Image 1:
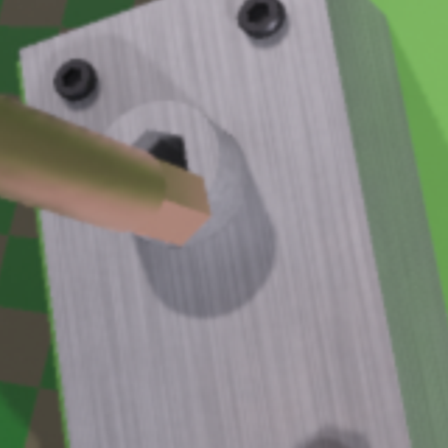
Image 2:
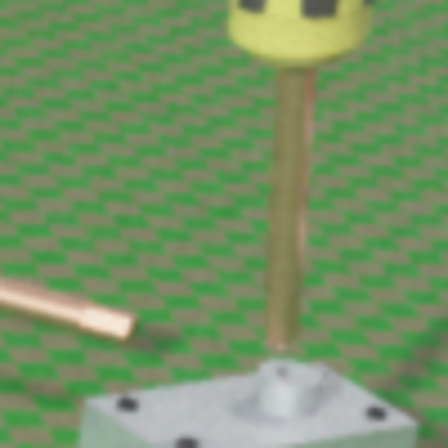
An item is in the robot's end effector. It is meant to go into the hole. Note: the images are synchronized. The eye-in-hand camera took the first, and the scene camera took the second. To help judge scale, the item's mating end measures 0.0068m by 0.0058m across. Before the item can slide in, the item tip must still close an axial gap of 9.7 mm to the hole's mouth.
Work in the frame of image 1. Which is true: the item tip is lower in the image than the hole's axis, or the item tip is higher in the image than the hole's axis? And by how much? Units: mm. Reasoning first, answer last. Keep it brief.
Tip at (175, 207), hole at (153, 164)
Gap along the axis ≈ 9.7 mm
Pushed straight in, it lands at (222, 239)
Its miss has a component of 91.0 px down in the image
Scale that way ≈ 10.63 px/mm
Offset = 91.0 / 10.63 = 8.6 mm
=> 8.6 mm lower
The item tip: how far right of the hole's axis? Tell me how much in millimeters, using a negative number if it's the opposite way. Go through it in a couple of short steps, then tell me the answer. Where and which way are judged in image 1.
Tip at (175, 207), hole at (153, 164)
Gap along the axis ≈ 9.7 mm
Pushed straight in, it lands at (222, 239)
Its miss has a component of 60.2 px right
Scale that way ≈ 11.41 px/mm
Offset = 60.2 / 11.41 = 5.3 mm
=> 5.3
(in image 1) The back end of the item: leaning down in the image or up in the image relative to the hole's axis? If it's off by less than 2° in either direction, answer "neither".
Down
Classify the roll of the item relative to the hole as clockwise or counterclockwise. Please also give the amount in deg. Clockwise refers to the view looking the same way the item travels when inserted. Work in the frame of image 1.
0°
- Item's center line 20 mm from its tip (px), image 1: (68, 170)
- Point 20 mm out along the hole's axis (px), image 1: (47, 91)
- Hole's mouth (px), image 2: (292, 373)
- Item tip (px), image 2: (280, 339)
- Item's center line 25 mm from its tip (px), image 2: (288, 210)
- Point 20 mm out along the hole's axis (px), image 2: (312, 270)
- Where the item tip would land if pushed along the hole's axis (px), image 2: (271, 389)
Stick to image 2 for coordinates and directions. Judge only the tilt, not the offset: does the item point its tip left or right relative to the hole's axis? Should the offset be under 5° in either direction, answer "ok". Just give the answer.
Right
